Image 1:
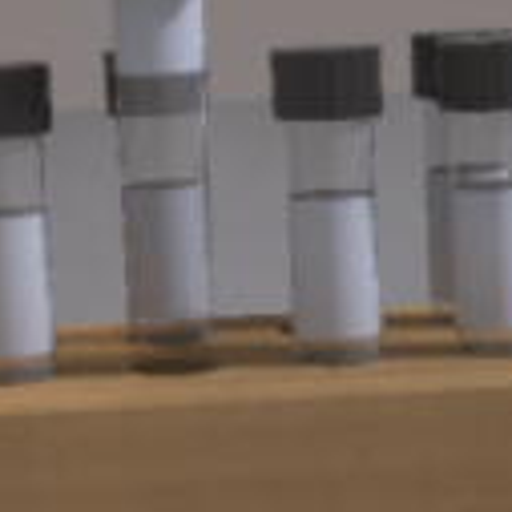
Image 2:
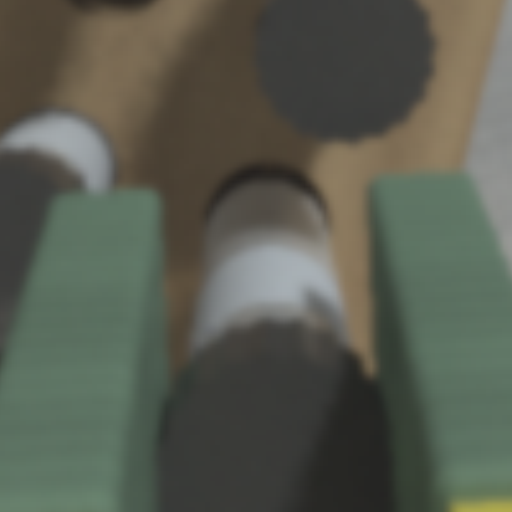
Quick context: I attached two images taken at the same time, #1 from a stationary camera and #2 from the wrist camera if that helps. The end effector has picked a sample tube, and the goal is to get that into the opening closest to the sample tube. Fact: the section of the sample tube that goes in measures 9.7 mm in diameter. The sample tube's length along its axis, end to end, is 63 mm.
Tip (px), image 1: (174, 345)
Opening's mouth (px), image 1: (175, 367)
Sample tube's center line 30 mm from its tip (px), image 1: (160, 77)
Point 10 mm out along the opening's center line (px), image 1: (171, 279)
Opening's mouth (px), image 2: (267, 225)
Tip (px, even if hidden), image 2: (265, 231)
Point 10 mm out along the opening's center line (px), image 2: (268, 250)
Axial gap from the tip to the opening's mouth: 0.0025 m
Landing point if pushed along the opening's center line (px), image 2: (265, 226)
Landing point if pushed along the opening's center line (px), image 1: (175, 367)

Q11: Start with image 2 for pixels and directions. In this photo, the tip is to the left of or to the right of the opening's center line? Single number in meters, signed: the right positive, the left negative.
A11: -0.0001

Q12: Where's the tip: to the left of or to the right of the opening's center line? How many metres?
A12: Left, 0.0001 m

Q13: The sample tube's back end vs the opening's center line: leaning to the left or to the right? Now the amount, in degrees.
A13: 0°

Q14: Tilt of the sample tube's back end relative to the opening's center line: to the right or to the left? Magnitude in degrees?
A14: 0°
